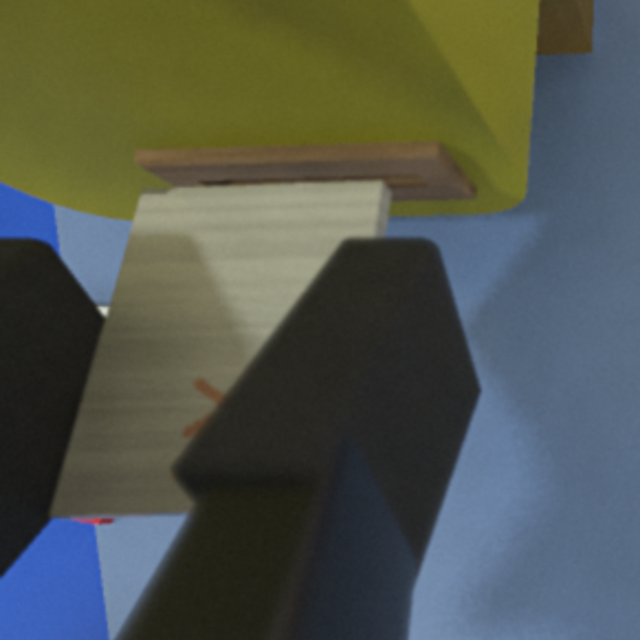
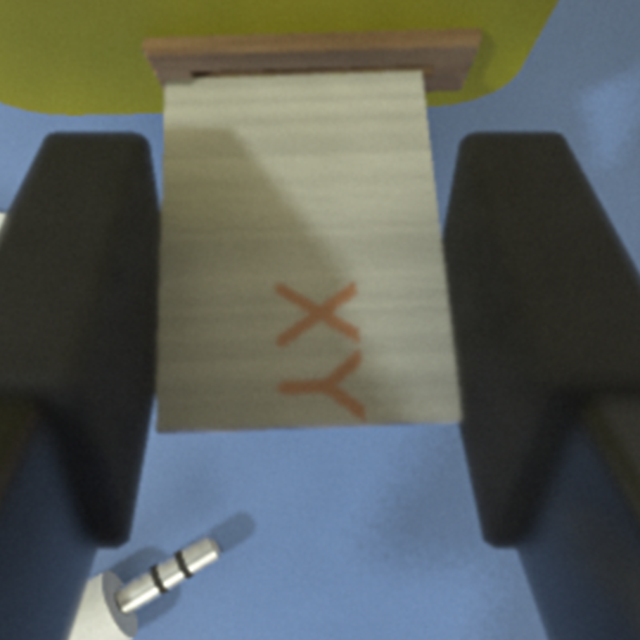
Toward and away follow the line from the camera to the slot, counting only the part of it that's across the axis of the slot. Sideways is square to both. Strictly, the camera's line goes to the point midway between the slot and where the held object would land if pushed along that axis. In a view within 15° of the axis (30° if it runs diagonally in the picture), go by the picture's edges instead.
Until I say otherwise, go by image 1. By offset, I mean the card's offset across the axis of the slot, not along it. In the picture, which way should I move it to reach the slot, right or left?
right
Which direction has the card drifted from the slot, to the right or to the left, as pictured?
It has drifted to the left.
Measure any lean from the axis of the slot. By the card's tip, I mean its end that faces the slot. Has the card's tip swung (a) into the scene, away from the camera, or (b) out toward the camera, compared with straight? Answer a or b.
a
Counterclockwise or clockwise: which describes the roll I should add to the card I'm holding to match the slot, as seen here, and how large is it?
Counterclockwise, 2.9°.
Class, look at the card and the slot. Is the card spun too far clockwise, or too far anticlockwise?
clockwise
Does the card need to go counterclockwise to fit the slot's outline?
Yes
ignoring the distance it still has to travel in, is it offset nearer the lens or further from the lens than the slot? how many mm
nearer the lens, 2.4 mm
